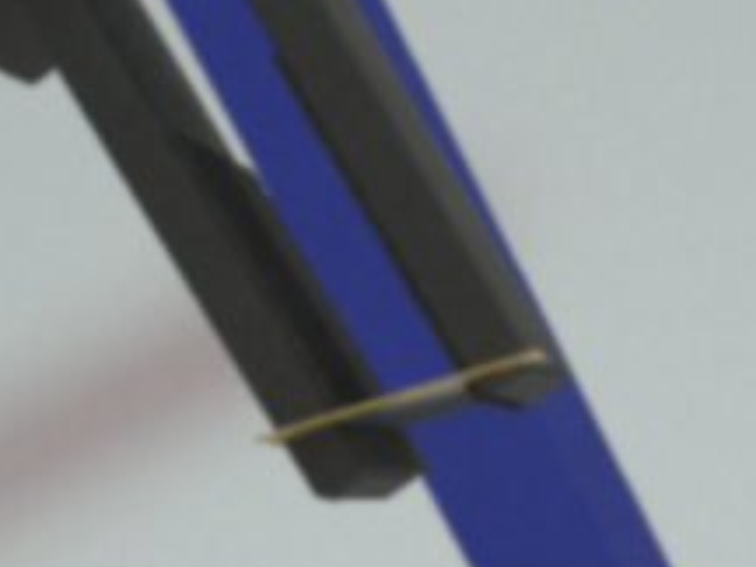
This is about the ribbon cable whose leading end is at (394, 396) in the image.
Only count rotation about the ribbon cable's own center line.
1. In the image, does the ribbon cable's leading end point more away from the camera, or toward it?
Toward

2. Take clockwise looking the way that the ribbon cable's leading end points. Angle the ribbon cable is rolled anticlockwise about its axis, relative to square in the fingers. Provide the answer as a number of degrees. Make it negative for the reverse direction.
+15

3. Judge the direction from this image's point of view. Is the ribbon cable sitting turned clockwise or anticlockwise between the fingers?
Clockwise

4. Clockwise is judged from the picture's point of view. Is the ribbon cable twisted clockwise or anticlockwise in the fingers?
Clockwise
